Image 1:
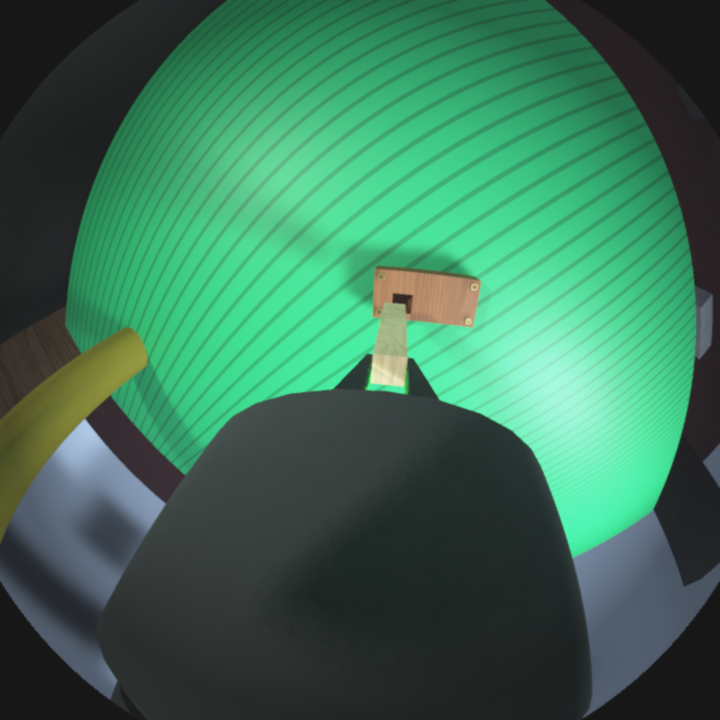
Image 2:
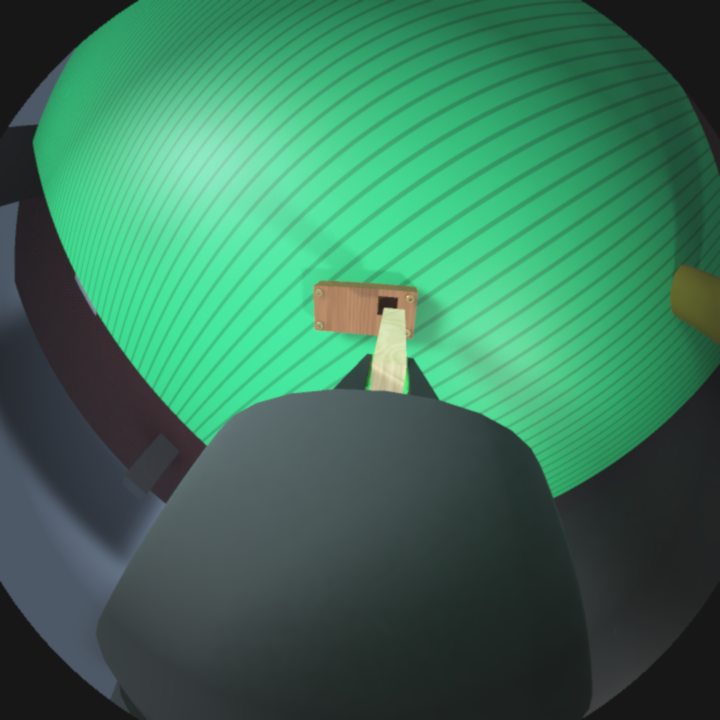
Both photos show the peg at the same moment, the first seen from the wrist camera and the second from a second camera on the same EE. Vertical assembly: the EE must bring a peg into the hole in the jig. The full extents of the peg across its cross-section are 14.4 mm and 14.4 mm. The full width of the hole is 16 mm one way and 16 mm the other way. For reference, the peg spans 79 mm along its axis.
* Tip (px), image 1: [394, 313]
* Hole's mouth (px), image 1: [402, 303]
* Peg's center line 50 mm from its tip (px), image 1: [391, 342]
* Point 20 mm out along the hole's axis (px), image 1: [402, 311]
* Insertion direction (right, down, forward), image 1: [0.15, -0.47, 0.87]
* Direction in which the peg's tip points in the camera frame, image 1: [0.15, -0.47, 0.87]
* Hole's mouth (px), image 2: [387, 306]
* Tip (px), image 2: [393, 318]
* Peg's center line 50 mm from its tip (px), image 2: [390, 349]
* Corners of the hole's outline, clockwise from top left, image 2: [378, 295], [398, 297], [396, 316], [377, 314]
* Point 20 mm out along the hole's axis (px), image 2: [386, 313]
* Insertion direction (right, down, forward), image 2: [0.15, -0.47, 0.87]

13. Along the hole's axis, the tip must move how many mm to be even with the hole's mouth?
Can't tell exactly at this size: probably 13 to 35 mm. A closer look would settle it.
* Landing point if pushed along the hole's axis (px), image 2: [394, 307]
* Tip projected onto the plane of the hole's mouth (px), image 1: [394, 302]

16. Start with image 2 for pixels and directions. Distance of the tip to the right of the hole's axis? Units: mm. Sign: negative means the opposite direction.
5.7

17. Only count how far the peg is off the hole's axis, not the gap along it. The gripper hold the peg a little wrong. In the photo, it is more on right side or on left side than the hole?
Right side

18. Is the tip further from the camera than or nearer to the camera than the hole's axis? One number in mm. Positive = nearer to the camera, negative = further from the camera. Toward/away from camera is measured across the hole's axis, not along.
-0.1

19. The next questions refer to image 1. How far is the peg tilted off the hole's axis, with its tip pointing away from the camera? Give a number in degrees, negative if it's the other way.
0.0
